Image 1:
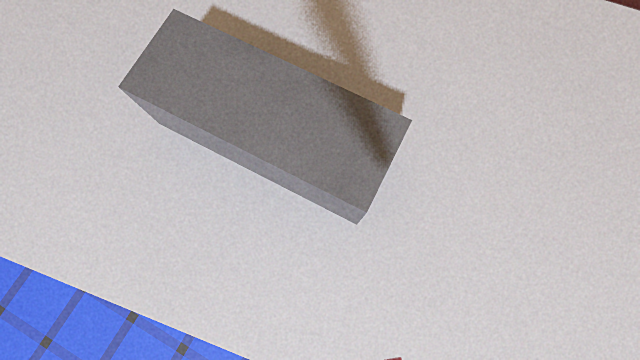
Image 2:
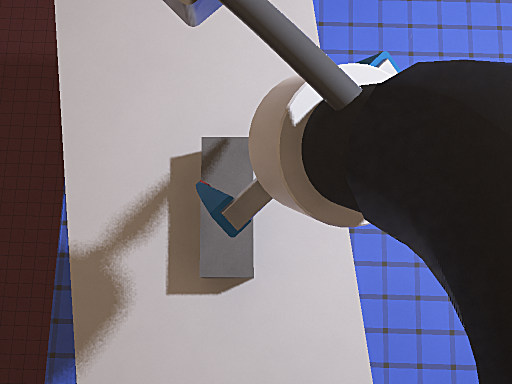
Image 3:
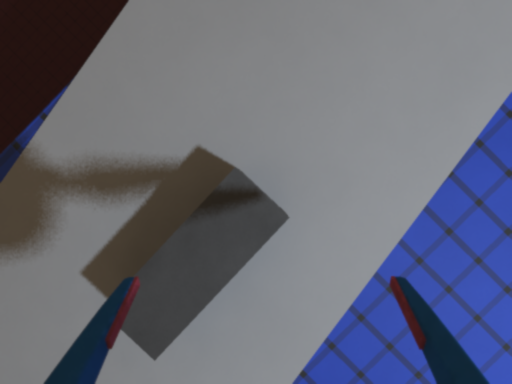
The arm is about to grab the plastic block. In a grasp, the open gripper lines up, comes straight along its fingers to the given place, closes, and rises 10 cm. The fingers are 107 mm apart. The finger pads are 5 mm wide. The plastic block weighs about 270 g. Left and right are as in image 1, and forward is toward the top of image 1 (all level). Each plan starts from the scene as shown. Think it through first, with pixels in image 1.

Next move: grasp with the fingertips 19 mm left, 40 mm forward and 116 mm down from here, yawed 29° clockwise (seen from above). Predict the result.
Open fingertips: (256, 222) and (304, 44)
Their height above the table: 16 mm
Way in: clear.
The fingers overlap it by 34 mm from their tips.
Width at the pads: 54 mm
Once gripped, the pads press on it about 15° from head-on.
Weight: about 270 g
Center of mass: (269, 122)
The pads can hold that.
Answer: It's held firmly, and lifts cleanly.

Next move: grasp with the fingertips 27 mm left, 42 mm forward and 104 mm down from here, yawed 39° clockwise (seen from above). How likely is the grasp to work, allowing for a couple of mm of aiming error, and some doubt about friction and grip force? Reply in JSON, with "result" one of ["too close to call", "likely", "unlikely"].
Open fingertips: (218, 210) and (306, 34)
Their height above the table: 28 mm
Way in: clear.
The fingers overlap it by 22 mm from their tips.
Width at the pads: 49 mm
Once gripped, the pads press on it head-on.
Weight: about 270 g
Center of mass: (269, 122)
The pads can hold that.
Answer: {"result": "likely"}

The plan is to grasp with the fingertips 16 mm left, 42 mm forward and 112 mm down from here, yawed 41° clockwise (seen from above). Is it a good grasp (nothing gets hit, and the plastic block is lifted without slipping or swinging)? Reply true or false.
Open fingertips: (241, 210) and (327, 43)
Their height above the table: 20 mm
Way in: clear.
The fingers overlap it by 30 mm from their tips.
Width at the pads: 49 mm
Once gripped, the pads press on it head-on.
Weight: about 270 g
Center of mass: (269, 122)
The pads can hold that.
Answer: true

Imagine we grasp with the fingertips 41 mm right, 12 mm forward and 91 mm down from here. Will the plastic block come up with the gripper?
Open fingertips: (367, 66) and (442, 278)
Their height above the table: 41 mm
Way in: clear.
The fingers overlap it by 7 mm from their tips.
They meet a corner or a slope.
That's too steep for friction to hold.
Answer: No.
